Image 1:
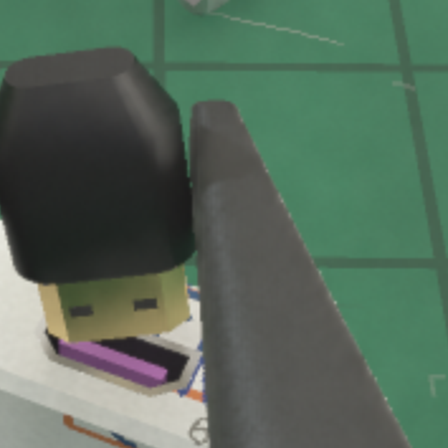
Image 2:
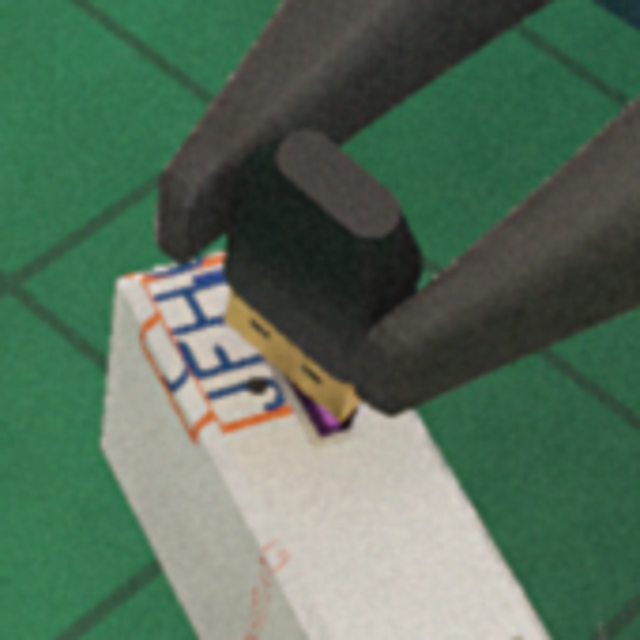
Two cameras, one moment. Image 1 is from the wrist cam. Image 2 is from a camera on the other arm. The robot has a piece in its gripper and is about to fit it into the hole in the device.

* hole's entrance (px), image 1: [112, 351]
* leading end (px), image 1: [119, 323]
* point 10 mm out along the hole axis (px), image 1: [113, 291]
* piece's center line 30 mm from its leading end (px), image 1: [69, 71]
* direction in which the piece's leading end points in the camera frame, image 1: [0.16, 0.78, 0.60]
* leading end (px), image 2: [298, 356]
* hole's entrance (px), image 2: [310, 371]
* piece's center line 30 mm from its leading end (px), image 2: [337, 186]
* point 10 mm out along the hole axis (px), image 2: [325, 298]
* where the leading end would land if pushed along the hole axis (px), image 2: [294, 376]
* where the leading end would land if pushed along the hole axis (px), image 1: [119, 339]

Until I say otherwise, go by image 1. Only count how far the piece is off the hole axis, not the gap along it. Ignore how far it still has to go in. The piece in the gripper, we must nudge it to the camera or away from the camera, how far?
To the camera, 1.5 mm.

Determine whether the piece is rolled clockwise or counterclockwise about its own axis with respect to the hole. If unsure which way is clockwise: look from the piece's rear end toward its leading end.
counterclockwise

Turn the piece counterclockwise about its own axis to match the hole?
no

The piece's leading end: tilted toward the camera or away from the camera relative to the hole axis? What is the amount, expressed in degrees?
toward, 11°

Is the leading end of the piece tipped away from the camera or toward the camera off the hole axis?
toward

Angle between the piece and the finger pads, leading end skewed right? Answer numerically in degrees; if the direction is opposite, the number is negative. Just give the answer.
+8
